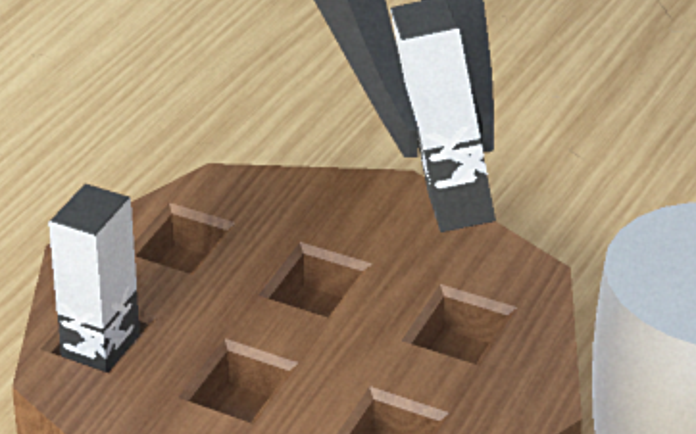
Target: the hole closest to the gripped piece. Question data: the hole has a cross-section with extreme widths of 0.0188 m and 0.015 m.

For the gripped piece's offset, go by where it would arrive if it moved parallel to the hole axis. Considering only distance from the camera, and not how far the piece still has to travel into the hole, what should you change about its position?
Move it farther from the camera
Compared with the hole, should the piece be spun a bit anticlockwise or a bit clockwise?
clockwise
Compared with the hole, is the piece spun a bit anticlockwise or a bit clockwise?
anticlockwise
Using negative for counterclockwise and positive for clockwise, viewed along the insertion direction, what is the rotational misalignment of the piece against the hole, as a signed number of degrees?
-32.4°
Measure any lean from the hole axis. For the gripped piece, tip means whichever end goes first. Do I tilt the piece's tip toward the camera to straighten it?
No.
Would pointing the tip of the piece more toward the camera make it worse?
Yes
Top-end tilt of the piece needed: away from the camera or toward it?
The top end needs tilting 5.0° toward the camera.
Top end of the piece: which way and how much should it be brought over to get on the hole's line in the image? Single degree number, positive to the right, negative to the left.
10.4°
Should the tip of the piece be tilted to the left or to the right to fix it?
The tip should be tilted to the left.
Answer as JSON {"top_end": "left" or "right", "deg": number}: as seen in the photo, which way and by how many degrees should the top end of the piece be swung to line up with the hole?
{"top_end": "right", "deg": 10.4}
